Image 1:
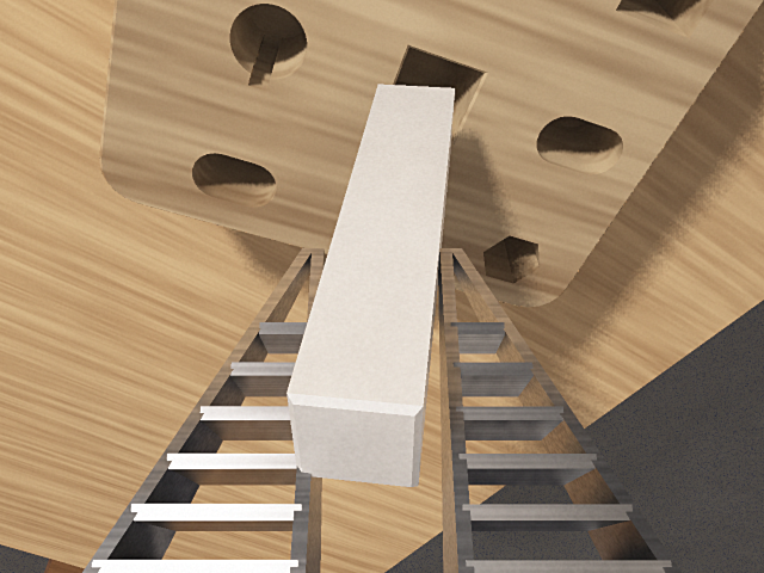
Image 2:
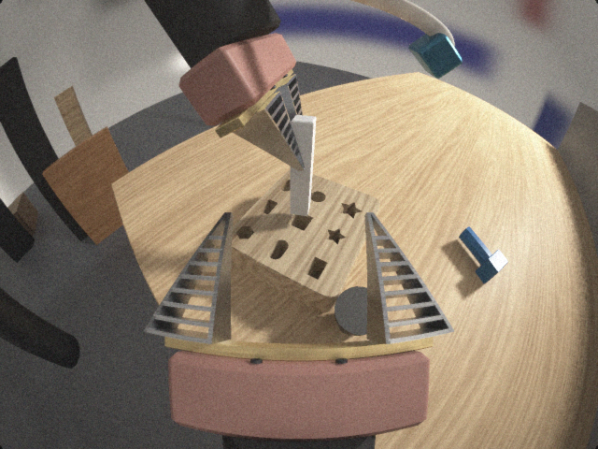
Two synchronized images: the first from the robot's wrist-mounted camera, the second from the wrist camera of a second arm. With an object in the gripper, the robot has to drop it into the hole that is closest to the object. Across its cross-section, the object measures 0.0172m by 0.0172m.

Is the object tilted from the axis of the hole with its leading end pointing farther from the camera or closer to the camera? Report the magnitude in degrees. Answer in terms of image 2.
closer, 7°

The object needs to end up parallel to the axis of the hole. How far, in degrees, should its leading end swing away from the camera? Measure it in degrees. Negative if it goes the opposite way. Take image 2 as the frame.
7

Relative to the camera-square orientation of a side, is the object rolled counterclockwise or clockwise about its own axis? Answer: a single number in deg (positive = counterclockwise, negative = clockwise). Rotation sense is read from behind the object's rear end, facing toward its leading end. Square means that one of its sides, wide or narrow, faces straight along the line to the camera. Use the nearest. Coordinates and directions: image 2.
-9

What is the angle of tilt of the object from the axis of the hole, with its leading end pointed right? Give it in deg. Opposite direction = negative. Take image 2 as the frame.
-1

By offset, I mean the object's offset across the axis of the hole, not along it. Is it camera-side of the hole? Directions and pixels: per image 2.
No.

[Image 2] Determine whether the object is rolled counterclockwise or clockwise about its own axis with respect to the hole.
counterclockwise

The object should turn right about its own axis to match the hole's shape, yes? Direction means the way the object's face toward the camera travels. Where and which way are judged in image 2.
no
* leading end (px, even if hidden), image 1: (415, 119)
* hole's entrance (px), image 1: (432, 97)
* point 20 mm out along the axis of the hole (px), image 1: (437, 137)
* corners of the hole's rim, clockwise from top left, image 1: (409, 48), (484, 74), (453, 142), (382, 119)
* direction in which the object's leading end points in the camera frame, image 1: [0.12, -0.65, 0.75]
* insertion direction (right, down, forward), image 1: [0.00, -0.65, 0.76]
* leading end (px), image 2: (300, 210)
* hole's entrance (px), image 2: (300, 220)
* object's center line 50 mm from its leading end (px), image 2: (302, 165)
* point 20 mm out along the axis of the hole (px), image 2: (300, 206)
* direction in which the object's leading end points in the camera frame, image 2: [-0.03, 0.73, 0.68]
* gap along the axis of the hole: 10.2 mm
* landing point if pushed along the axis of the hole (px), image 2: (300, 217)
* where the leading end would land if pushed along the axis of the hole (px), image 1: (414, 99)
